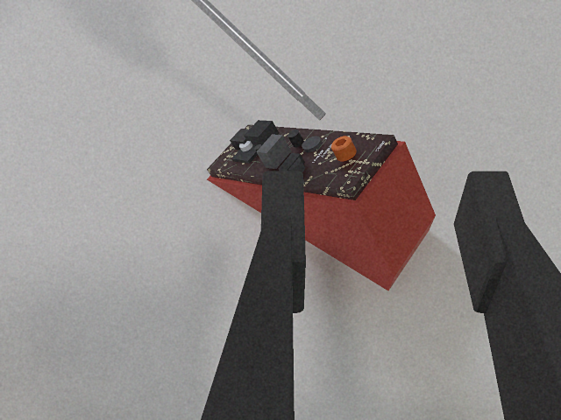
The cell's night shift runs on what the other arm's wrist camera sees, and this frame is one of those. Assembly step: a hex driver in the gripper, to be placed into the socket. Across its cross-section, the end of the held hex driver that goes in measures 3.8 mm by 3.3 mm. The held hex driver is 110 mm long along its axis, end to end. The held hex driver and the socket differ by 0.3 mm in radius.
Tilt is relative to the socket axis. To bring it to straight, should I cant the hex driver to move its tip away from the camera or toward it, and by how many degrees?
Tip away from the camera, 24°

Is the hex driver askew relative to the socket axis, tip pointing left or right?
right

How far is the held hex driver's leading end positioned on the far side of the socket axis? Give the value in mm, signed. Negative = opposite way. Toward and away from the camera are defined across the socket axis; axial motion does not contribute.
0.0

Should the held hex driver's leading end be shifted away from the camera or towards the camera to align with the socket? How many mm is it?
0.0 mm

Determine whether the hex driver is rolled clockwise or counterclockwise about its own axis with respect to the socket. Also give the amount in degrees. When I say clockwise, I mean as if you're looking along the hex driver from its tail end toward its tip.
Can't tell exactly from this view: somewhere between 27° clockwise and 14° counterclockwise. A closer look or another angle would help.

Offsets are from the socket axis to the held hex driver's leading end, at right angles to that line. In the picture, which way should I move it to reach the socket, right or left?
right

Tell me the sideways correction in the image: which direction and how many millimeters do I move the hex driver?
Right, 1.6 mm

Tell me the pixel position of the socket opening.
(340, 142)

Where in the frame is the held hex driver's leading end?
(322, 117)

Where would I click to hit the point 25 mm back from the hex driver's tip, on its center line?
(269, 66)

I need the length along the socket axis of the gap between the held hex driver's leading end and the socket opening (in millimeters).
12.3

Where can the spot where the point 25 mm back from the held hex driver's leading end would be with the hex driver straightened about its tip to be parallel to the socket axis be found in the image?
(292, 55)

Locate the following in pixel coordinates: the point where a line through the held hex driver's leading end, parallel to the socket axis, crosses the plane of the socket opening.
(336, 144)
